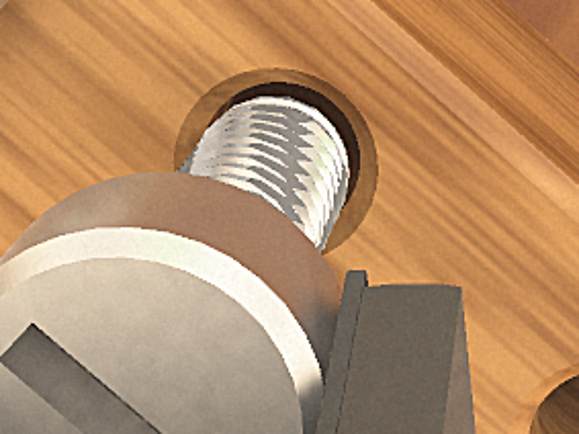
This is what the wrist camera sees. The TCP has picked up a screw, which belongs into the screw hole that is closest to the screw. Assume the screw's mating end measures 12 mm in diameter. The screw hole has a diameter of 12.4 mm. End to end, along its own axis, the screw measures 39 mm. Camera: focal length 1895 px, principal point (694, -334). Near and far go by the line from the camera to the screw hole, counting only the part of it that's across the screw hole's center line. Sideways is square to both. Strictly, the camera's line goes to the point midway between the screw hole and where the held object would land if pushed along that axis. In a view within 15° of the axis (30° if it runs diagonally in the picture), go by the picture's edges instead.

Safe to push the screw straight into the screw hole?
Yes. It's lined up and straight, so push it straight in.
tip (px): (274, 168)
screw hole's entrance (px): (275, 167)
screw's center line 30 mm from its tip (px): (166, 354)
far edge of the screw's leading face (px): (238, 230)
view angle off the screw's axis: 24°
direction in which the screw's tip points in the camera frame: [0.00, -0.11, 0.99]
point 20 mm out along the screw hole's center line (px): (209, 280)
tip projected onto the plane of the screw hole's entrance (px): (275, 167)
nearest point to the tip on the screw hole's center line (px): (275, 168)
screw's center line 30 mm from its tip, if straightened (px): (166, 354)
